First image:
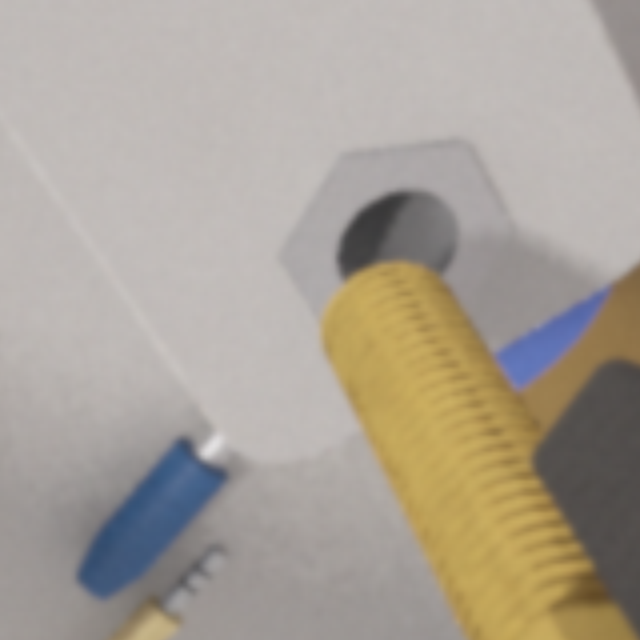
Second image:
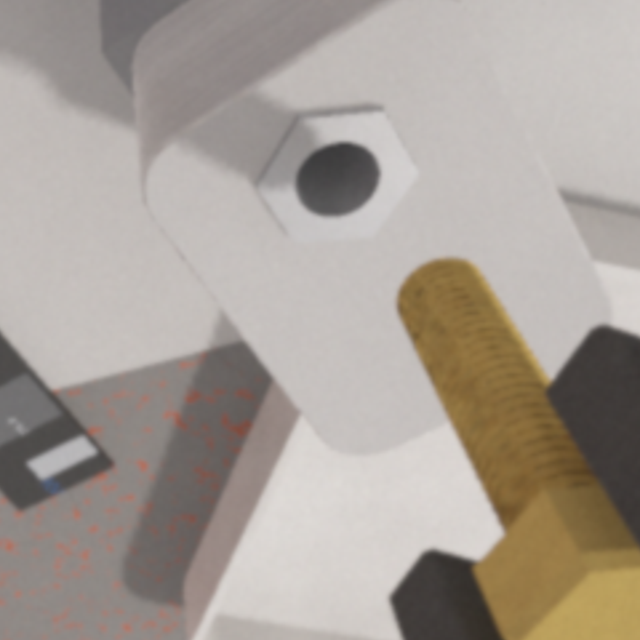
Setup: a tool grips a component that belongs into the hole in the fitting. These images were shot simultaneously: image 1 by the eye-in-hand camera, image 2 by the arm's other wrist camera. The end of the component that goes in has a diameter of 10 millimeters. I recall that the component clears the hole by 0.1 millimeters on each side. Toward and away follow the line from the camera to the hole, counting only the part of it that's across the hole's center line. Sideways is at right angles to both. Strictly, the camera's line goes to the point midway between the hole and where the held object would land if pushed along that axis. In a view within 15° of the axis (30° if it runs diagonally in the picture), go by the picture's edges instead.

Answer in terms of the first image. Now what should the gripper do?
Tilt the component's rear end 4° up in the image, pivoting on its tip. Move the component 8.4 mm right and 2.9 mm down in the image. Then guide it straight in.
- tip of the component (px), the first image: (384,319)
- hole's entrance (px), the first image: (397,247)
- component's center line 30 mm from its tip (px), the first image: (527,570)
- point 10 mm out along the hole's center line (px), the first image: (440,296)
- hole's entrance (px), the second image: (337,180)
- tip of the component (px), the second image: (439,294)
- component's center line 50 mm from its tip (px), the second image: (623,624)
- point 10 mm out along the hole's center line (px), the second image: (351,223)
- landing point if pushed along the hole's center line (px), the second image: (402,202)
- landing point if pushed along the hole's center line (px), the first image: (305,215)
